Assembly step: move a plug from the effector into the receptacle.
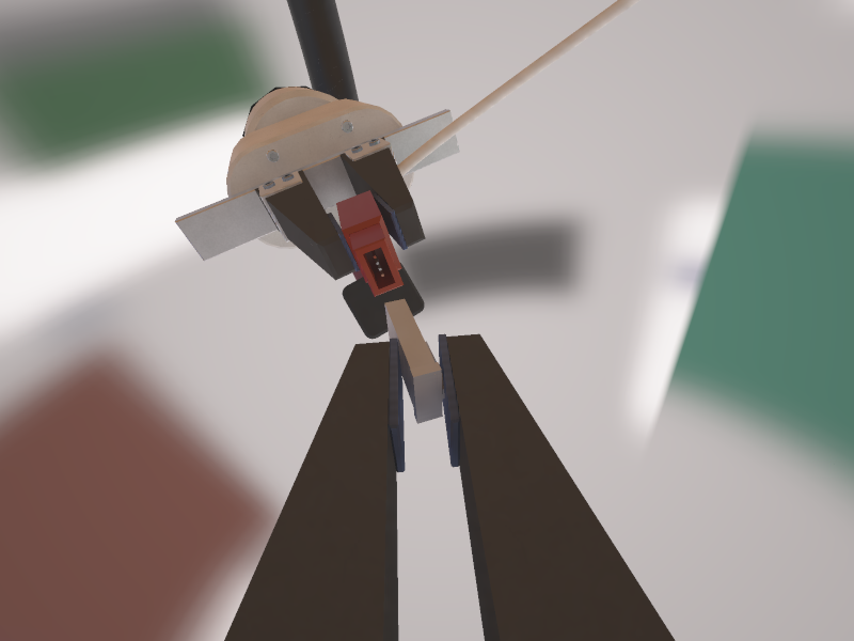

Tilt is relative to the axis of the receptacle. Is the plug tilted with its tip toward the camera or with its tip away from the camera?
It's tilted 2.7° with its tip toward the camera.

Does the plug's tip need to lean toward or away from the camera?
It needs to lean away from the camera.

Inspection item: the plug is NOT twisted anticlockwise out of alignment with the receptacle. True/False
True

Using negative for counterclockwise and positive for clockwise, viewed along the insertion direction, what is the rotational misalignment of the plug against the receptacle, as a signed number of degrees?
+13.5°

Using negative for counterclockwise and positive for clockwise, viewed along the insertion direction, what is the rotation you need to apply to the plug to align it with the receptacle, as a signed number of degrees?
-13.5°

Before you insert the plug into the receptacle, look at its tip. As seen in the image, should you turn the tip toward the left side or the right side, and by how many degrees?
The right side, 2.3 degrees

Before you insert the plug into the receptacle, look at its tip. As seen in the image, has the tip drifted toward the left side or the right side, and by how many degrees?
The left side, 2.3 degrees

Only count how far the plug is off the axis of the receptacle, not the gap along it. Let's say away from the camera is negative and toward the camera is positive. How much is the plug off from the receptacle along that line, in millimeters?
-2.4 mm
